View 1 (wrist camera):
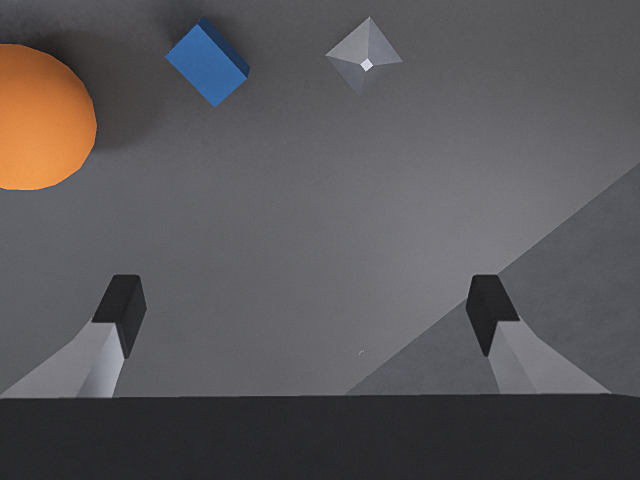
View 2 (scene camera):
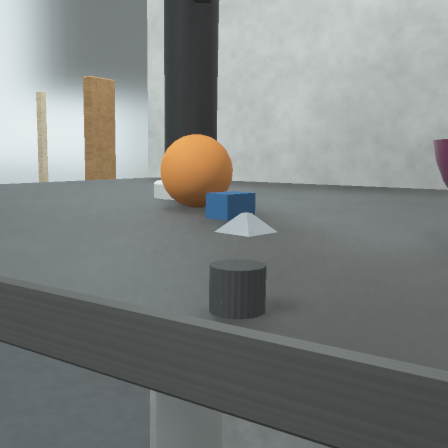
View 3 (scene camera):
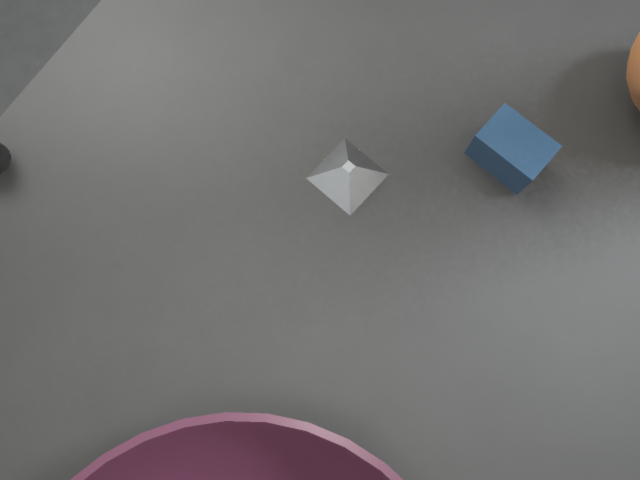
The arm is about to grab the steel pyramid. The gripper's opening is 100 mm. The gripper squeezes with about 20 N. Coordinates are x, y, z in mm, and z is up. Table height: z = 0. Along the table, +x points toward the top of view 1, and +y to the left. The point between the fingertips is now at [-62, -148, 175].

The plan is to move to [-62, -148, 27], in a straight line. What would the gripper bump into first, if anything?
Nothing

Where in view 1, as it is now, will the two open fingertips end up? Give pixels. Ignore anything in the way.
[212, 117] and [397, 119]

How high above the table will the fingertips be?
27 mm

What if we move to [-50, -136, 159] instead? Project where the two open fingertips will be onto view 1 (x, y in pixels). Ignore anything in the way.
[112, 229] and [425, 230]

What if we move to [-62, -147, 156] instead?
[155, 256] and [451, 257]

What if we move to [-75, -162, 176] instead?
[197, 324] and [507, 323]

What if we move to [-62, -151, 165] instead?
[163, 272] and [471, 272]

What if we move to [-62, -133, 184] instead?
[85, 313] and [427, 312]

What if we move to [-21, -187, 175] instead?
[265, 168] and [636, 170]

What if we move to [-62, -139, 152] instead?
[136, 248] and [425, 249]
